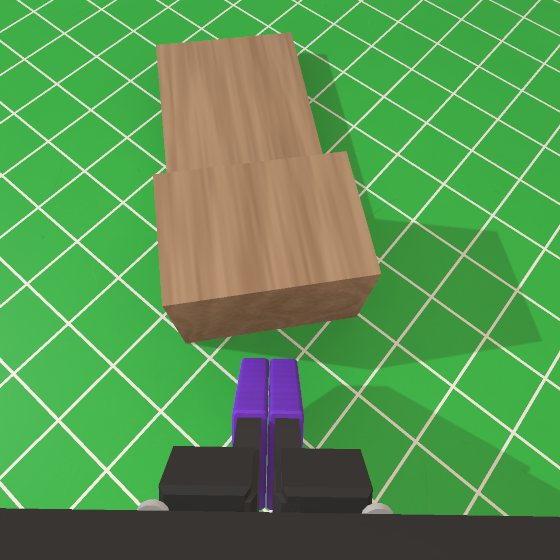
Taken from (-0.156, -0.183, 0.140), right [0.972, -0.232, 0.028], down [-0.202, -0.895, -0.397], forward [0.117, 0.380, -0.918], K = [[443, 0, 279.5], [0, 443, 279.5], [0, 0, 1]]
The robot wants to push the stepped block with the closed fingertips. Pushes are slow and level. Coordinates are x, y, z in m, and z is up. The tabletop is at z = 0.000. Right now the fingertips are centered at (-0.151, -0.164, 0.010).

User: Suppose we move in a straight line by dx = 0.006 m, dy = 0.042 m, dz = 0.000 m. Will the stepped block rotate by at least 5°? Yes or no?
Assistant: No
